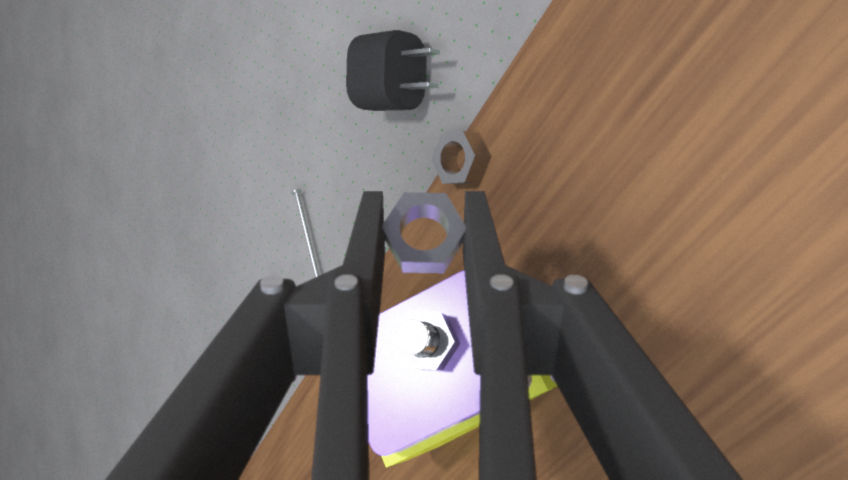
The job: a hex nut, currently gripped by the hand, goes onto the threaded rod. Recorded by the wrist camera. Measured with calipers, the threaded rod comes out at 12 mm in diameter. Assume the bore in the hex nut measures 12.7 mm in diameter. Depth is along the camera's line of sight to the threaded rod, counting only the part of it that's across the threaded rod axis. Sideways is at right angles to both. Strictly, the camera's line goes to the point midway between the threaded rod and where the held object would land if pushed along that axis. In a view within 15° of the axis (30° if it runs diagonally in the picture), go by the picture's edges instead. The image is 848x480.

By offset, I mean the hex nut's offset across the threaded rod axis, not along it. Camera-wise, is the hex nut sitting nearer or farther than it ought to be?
nearer
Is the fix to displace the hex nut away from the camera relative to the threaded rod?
Yes
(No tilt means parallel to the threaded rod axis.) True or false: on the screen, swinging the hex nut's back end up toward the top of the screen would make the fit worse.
True
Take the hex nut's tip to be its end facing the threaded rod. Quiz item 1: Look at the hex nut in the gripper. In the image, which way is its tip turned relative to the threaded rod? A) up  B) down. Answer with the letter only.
B
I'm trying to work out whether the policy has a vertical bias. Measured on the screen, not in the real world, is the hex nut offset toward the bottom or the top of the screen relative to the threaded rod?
Top
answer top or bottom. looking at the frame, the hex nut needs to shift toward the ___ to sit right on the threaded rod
bottom
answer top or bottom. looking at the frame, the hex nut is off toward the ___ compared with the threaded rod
top
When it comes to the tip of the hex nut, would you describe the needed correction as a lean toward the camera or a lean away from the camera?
Toward
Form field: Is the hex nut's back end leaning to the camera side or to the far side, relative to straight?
The back end leans 12° to the camera side.
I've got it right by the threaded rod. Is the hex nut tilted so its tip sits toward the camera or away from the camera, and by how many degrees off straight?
Tip away from the camera, 12°
